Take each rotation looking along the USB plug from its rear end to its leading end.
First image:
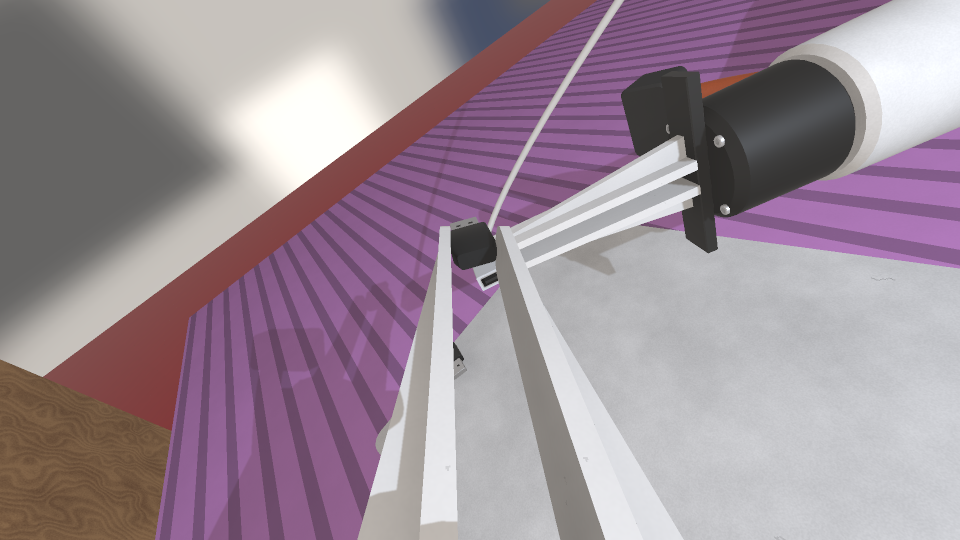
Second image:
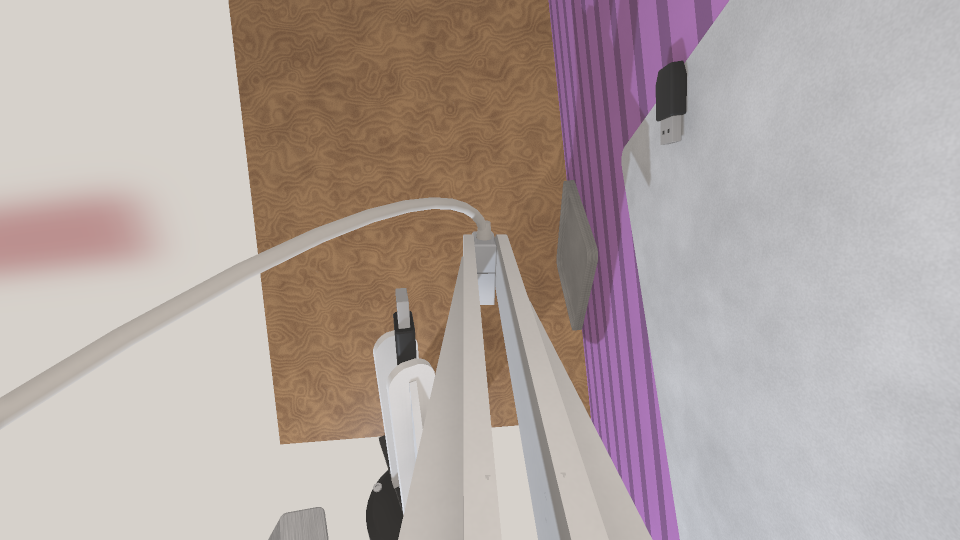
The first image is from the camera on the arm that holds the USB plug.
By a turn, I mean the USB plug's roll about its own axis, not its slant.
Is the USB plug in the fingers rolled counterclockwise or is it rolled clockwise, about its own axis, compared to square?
Counterclockwise
